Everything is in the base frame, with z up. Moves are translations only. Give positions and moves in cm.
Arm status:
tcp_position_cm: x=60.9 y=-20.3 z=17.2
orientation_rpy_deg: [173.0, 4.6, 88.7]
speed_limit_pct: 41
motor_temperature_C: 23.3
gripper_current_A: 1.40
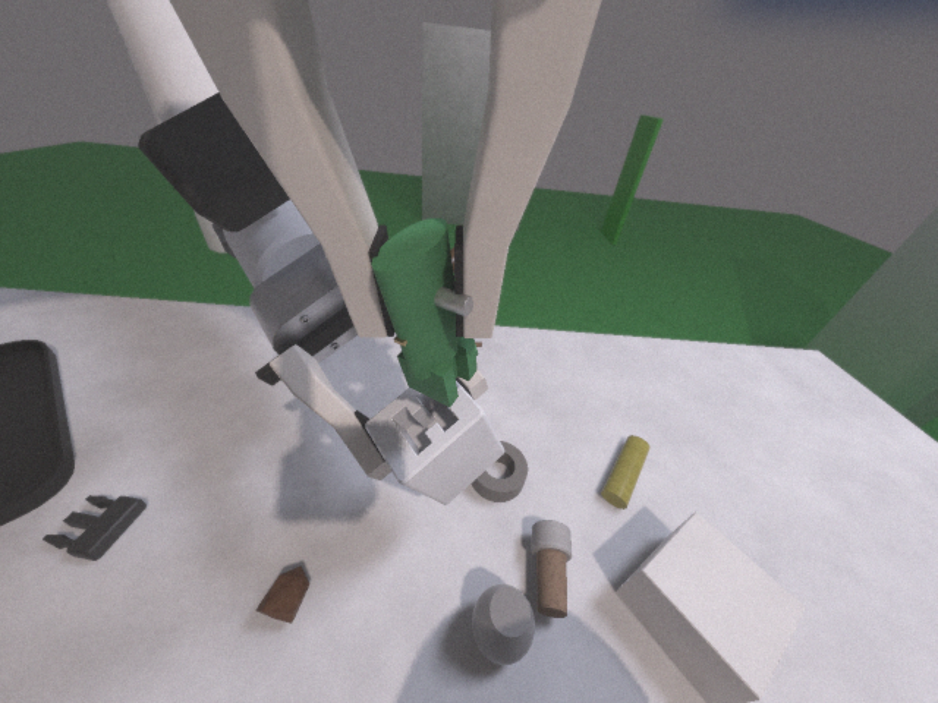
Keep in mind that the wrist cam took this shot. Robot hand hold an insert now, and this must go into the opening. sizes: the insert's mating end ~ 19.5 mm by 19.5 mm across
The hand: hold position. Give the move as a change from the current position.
x=0.0 y=0.0 z=0.0
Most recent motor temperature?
23.3 C
